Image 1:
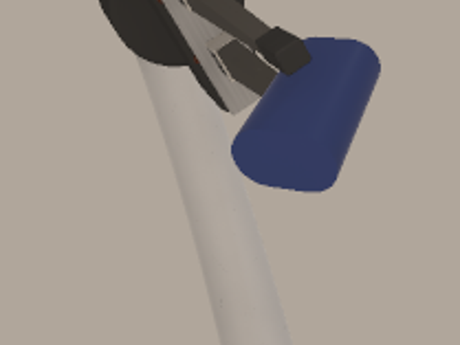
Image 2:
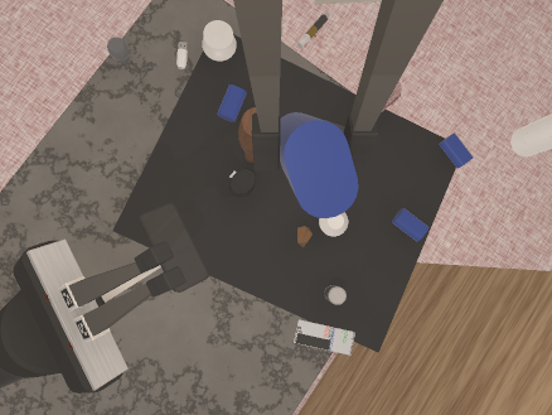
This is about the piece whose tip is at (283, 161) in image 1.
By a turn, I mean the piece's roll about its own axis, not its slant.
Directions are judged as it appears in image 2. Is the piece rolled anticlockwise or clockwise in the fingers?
Anticlockwise
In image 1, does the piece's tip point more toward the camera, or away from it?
Toward
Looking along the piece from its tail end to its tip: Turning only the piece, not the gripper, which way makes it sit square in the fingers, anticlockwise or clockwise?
Clockwise
